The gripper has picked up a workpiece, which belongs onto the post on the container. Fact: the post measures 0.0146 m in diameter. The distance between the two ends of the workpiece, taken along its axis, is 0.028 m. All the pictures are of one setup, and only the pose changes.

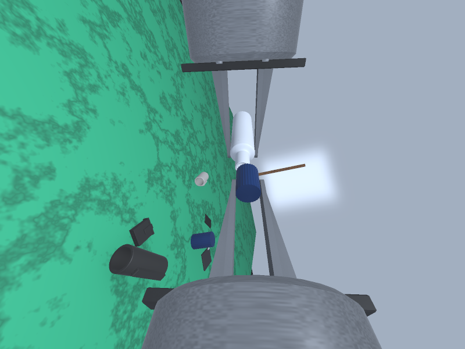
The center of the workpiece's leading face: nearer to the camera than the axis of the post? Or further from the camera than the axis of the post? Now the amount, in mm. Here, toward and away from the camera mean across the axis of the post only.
Further, 1.1 mm
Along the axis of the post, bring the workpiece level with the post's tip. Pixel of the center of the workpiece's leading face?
[246, 168]
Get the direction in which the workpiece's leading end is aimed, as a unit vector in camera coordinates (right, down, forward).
[0.04, -0.61, 0.79]

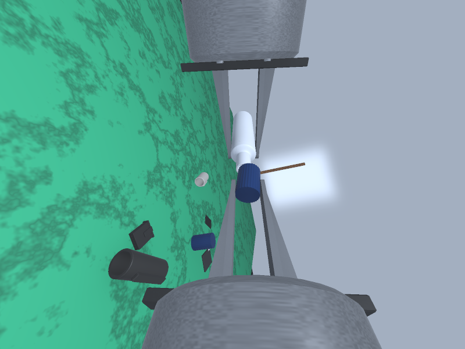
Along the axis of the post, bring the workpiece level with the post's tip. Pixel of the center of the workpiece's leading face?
[249, 169]
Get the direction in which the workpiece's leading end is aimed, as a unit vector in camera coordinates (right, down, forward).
[0.13, -0.69, 0.72]

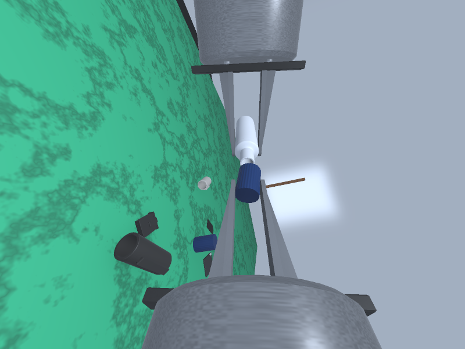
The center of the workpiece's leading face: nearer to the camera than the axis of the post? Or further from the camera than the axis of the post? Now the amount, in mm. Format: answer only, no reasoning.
Further, 0.7 mm
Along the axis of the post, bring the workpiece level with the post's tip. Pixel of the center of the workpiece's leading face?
[249, 163]
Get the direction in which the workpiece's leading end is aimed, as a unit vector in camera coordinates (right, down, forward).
[0.16, -0.71, 0.68]

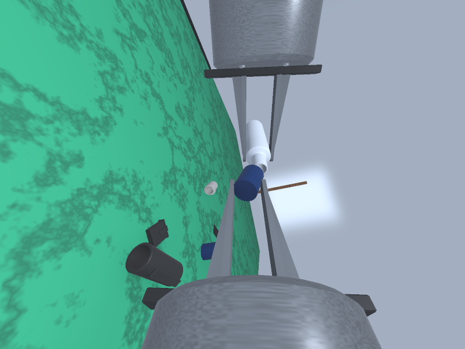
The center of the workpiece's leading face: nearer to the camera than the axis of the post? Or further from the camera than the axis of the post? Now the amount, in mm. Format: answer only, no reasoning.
Further, 1.0 mm
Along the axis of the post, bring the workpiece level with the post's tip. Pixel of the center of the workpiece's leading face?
[252, 171]
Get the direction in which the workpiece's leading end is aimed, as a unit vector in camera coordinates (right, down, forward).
[0.33, -0.47, 0.82]

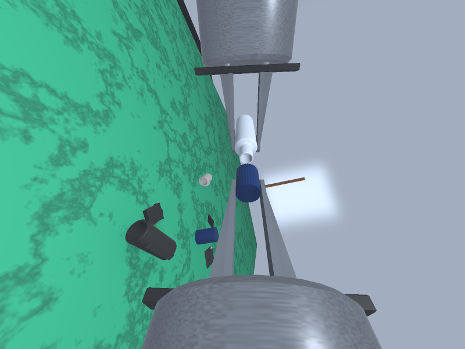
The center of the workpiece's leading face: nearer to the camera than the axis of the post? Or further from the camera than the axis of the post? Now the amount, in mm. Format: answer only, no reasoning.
0.0 mm
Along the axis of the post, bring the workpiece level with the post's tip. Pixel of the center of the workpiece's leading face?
[246, 158]
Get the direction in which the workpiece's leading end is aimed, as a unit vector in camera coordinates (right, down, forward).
[0.04, -0.61, 0.79]

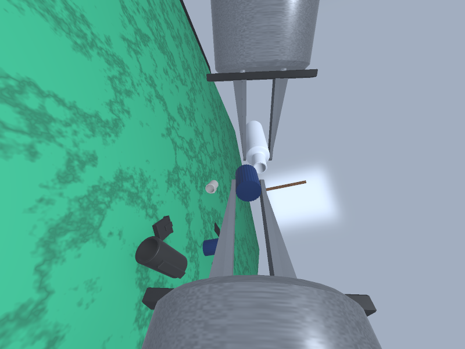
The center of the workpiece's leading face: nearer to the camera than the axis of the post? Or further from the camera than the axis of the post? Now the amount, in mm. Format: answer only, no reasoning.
Nearer, 3.4 mm
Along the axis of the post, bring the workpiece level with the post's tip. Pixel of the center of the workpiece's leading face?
[245, 166]
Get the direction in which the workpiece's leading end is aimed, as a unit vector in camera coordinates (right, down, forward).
[0.00, -0.49, 0.87]

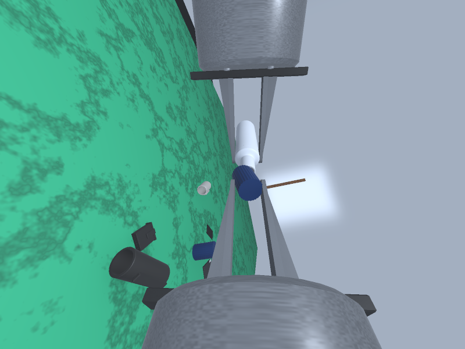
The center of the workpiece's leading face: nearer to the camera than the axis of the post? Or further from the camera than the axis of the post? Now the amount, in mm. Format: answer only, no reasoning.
Further, 1.0 mm
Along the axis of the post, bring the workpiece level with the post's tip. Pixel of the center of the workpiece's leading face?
[242, 172]
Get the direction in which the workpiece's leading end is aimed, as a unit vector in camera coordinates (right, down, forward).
[-0.18, -0.42, 0.89]

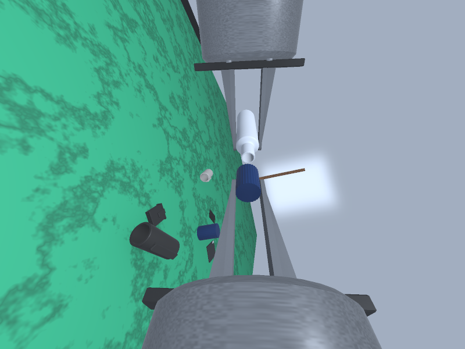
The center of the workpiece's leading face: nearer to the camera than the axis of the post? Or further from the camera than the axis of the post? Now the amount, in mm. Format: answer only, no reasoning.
Further, 0.7 mm
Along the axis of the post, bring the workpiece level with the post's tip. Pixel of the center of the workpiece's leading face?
[246, 158]
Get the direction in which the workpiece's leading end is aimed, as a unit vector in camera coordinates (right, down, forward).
[0.05, -0.57, 0.82]
